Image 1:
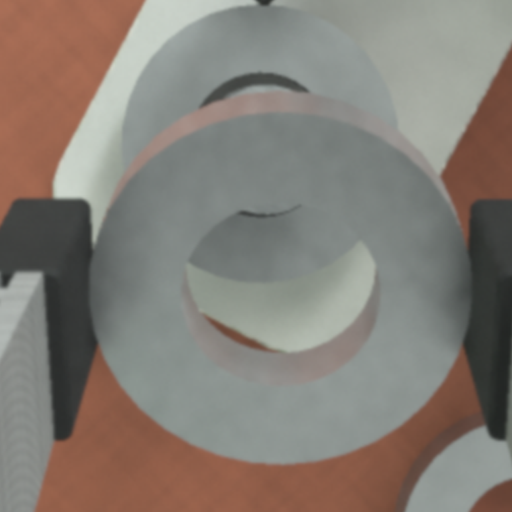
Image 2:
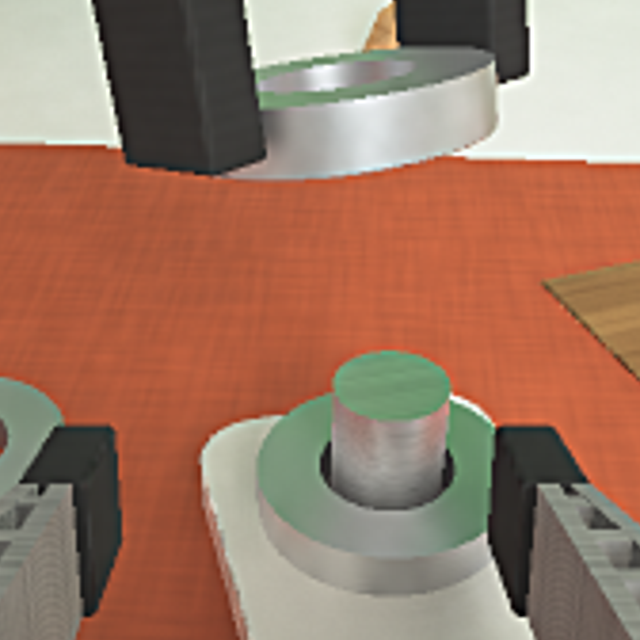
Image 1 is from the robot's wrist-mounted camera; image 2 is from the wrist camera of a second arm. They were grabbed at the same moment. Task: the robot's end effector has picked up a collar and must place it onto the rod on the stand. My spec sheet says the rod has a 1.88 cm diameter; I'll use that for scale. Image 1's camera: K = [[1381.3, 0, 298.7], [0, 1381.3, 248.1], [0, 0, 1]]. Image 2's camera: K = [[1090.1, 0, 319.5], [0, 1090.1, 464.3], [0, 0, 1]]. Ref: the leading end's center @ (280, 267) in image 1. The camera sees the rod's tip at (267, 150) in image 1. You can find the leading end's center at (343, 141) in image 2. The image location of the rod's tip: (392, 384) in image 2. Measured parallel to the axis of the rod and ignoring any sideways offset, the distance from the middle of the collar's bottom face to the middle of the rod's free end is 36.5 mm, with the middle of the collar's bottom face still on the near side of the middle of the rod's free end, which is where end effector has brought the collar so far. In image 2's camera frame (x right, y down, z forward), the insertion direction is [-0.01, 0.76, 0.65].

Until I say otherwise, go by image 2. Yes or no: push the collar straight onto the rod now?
No. Swing the collar's back end 8° right and 13° closer to the camera, pivoting on its leading end. Shift the collar 9 mm right and 9 mm closer to the camera. Then push it straight on.
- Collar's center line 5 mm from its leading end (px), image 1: (280, 283)
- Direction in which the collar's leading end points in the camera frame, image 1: [-0.01, -0.37, 0.93]
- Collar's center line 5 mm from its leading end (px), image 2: (339, 105)
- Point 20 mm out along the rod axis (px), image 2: (398, 275)
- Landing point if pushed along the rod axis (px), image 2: (338, 351)
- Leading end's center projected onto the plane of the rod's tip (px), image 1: (265, 234)
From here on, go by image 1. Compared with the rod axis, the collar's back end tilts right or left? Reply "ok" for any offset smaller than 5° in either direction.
ok
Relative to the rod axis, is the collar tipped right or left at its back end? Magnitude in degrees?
Left, 4°
